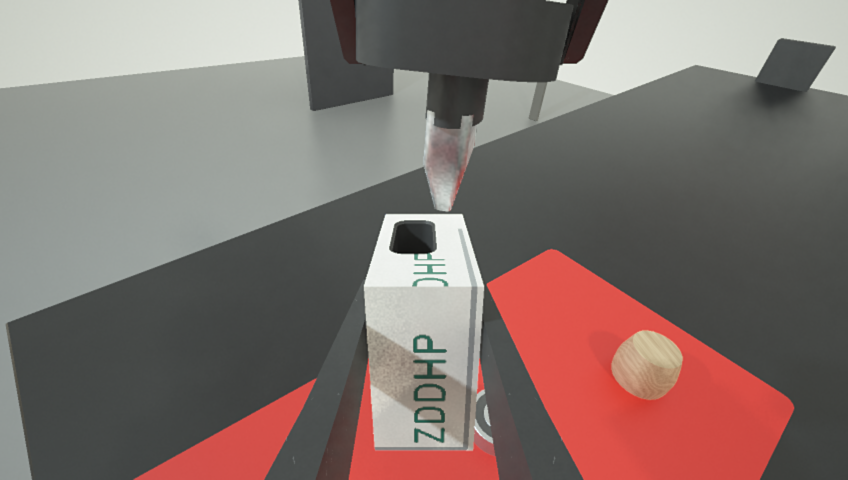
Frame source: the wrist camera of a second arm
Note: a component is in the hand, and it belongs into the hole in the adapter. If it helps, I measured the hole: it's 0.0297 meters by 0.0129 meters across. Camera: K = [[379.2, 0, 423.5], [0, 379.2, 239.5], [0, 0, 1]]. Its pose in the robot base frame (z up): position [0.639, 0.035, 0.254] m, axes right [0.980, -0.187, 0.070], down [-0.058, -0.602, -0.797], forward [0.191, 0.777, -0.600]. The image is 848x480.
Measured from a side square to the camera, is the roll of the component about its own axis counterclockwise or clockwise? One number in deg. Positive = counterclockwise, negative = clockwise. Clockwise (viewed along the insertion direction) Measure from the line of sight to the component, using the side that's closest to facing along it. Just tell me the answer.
-7
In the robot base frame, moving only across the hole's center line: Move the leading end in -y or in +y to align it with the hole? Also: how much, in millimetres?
+y, 11 mm
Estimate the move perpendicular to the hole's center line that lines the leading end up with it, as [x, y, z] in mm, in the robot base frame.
[-7.7, 10.6, -3.1]
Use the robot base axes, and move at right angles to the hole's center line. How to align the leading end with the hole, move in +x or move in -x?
-x
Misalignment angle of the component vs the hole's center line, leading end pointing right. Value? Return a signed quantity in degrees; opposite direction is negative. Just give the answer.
-4
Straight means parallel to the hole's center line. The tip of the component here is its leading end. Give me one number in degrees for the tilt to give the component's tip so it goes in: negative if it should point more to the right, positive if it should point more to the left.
-4°
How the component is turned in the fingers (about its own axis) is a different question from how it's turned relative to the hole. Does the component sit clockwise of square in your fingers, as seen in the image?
Yes
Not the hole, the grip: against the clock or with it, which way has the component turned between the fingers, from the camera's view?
with
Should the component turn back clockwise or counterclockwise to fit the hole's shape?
counterclockwise
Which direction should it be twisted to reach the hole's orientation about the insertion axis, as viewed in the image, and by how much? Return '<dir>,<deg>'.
counterclockwise,12
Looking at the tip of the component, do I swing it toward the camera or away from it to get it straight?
Toward
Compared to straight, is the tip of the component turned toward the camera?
No
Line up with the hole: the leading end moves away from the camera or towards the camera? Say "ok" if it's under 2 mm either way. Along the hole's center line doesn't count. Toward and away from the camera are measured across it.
Away
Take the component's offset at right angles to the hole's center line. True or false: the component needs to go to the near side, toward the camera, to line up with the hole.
False
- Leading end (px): [445, 202]
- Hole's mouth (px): [413, 235]
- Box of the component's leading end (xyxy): [433, 193, 455, 211]
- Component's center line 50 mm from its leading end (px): [467, 6]
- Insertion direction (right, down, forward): [0.00, 0.93, 0.37]
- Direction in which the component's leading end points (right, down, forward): [-0.08, 0.86, 0.50]
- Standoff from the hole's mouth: 14 mm
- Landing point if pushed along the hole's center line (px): [444, 245]
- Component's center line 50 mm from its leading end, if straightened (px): [449, 9]
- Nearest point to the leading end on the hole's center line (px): [413, 194]
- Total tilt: 9 deg
